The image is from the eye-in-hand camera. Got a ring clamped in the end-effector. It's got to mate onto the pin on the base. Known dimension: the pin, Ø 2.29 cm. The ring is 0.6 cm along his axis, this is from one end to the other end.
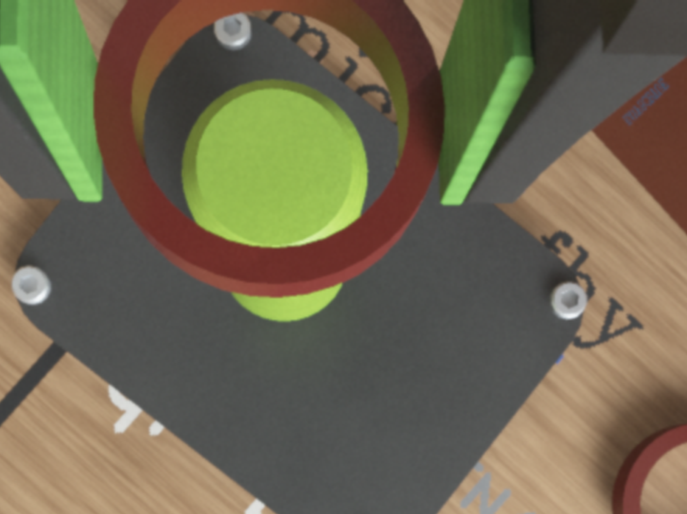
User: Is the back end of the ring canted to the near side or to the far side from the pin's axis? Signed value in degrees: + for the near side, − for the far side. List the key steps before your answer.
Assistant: Bottom at x=272, y=137
10 mm back along its center line: x=270, y=87
If it were straight, that would be at x=267, y=91
The difference has a component of 3.0 px to the far side
At about 12.44 px/mm, that's 3.0 / 12.44 = 0.2 mm
Its back end leans asin(0.2 / 10) = 1° that way, so its bottom points to the near side
=> -1
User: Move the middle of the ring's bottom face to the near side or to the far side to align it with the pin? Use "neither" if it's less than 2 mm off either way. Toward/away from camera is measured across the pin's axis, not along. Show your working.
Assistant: Bottom at x=272, y=137, pin at x=274, y=167
Gap along the axis ≈ 23.5 mm
Pushed straight on, it lands at x=279, y=209
Its miss has a component of 42.2 px to the near side
Scale that way ≈ 8.3 px/mm
Offset = 42.2 / 8.3 = 5.1 mm
=> Far side
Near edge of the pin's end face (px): x=282, y=244
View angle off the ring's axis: 22 deg
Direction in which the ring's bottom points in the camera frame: [-0.07, 0.01, 1.00]
